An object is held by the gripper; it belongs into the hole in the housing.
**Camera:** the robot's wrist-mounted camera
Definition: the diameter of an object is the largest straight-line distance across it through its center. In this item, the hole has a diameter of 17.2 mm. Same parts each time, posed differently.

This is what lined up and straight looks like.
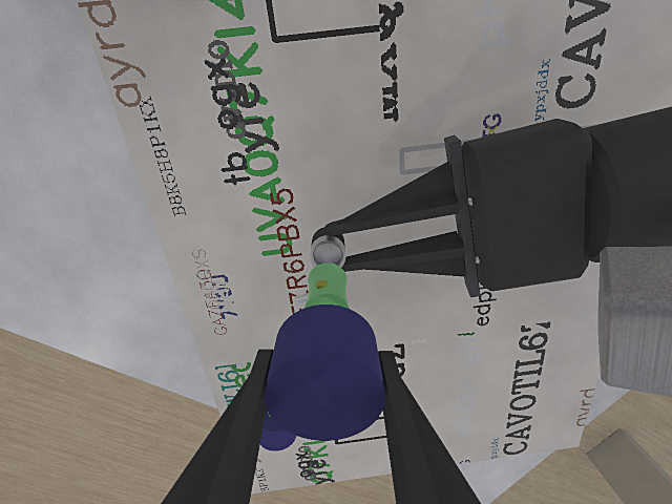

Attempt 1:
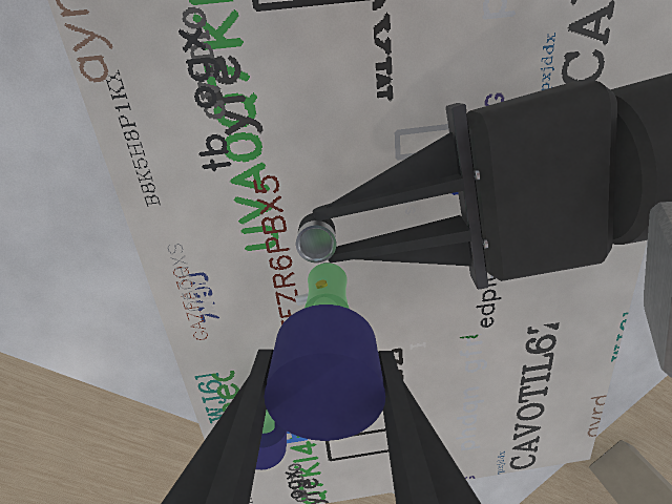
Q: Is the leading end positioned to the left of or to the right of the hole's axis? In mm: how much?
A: right, 6 mm

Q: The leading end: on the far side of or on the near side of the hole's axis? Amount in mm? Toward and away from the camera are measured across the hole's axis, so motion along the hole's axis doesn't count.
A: far side, 16 mm
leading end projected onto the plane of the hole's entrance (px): x=327, y=272
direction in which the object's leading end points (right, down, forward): [-0.01, -0.43, 0.90]

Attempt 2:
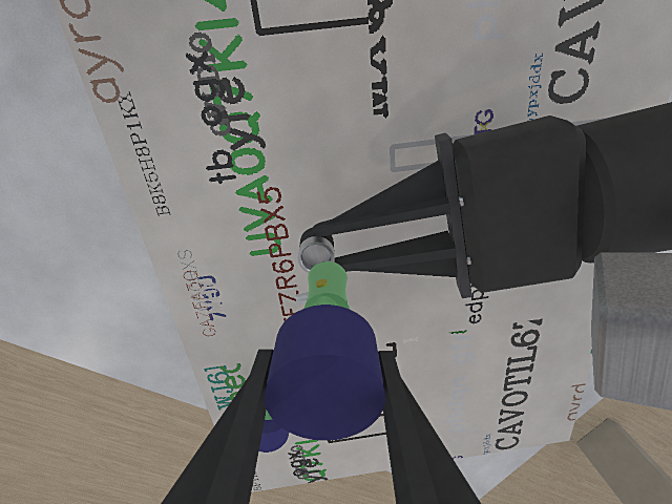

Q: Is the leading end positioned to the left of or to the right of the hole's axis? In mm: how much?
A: right, 6 mm

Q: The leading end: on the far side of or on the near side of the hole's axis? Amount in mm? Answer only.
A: 0 mm
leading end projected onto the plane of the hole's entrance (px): x=327, y=259
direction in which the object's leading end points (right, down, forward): [-0.01, -0.44, 0.90]

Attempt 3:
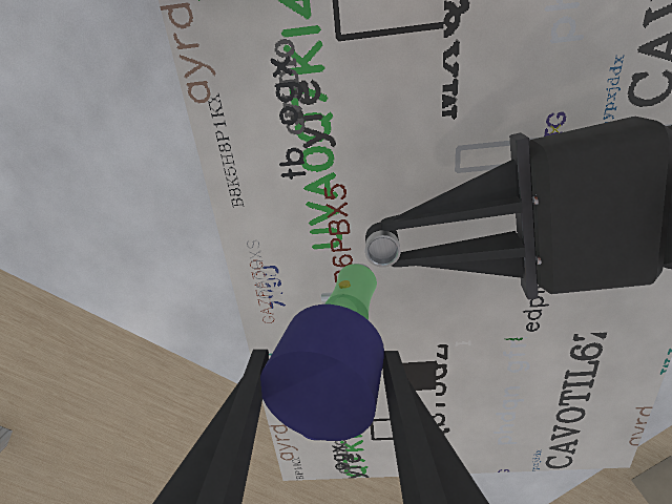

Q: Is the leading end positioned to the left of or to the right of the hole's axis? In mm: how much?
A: left, 13 mm

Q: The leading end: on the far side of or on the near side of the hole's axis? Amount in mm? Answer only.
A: far side, 1 mm
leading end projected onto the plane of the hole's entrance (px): x=360, y=252
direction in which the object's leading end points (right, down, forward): [0.23, -0.42, 0.88]
